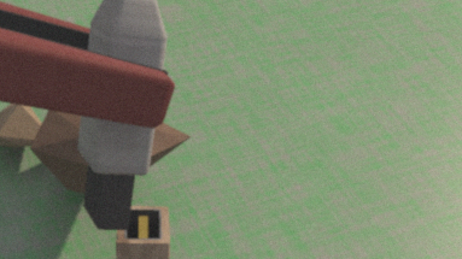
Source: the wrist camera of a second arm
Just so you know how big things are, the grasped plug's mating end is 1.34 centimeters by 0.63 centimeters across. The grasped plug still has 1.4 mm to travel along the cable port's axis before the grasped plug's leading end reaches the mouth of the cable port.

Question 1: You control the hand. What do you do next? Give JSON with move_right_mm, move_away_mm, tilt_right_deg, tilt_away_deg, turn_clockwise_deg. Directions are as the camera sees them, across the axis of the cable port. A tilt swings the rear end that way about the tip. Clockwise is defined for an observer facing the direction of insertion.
{"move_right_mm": 7.8, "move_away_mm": 0.6, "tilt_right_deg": -7, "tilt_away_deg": -6, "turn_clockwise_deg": 16}

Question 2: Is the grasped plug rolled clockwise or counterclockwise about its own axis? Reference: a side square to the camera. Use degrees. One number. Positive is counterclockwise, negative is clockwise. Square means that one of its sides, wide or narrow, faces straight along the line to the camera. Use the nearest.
16

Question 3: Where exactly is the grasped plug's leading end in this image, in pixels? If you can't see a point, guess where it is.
(104, 218)

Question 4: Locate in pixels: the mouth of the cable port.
(143, 223)

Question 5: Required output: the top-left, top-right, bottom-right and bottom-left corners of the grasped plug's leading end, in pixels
(83, 206), (112, 207), (128, 230), (97, 230)

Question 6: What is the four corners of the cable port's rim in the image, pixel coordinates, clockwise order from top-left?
(127, 209), (159, 210), (160, 238), (126, 238)

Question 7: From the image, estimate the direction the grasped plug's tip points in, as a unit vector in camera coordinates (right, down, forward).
[-0.13, 0.92, 0.36]

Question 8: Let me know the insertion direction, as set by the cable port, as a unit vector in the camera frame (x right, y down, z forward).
[-0.02, 0.89, 0.45]

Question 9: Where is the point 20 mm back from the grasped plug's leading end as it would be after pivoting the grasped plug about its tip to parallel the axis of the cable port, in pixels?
(103, 123)

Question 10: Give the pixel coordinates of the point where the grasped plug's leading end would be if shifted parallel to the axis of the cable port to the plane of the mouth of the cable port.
(105, 224)
